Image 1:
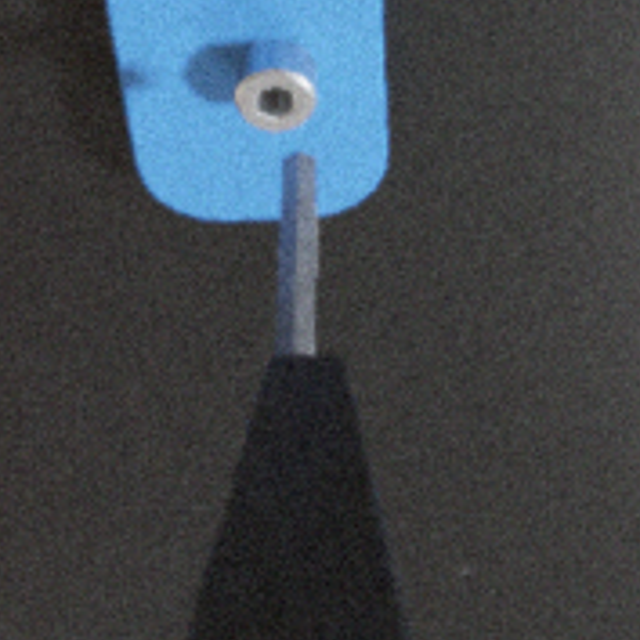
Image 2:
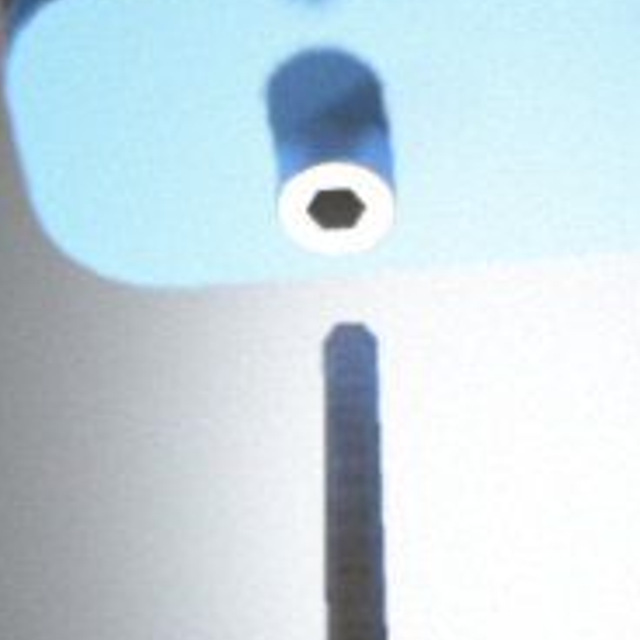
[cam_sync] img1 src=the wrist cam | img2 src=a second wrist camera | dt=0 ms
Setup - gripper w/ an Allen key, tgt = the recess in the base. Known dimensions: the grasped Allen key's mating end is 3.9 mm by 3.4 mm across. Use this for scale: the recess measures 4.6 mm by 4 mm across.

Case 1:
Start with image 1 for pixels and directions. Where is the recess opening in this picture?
(275, 103)
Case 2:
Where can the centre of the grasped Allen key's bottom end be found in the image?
(299, 163)
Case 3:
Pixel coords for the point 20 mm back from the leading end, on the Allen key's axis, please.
(296, 310)
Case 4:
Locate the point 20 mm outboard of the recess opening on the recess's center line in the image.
(268, 235)
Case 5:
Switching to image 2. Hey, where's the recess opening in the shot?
(336, 209)
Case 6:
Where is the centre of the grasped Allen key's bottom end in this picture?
(350, 337)
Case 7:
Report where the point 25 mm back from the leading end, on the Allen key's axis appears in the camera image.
(356, 616)
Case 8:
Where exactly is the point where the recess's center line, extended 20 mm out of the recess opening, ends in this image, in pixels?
(339, 405)
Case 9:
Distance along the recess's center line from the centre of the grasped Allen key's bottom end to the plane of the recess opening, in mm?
10.5 mm
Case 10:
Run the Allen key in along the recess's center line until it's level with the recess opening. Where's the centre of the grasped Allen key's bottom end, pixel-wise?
(348, 239)
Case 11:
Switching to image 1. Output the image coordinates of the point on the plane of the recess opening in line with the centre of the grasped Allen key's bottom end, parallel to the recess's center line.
(301, 97)
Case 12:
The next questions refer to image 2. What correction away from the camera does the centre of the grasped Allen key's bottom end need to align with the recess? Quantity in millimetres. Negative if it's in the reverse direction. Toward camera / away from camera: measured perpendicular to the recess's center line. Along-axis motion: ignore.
-2.8
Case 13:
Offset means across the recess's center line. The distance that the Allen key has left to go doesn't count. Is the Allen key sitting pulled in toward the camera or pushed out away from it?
Pushed out away from the camera, 2.8 mm.
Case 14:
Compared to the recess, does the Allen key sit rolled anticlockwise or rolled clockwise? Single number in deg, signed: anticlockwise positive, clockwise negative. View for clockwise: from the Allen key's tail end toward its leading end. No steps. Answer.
-1
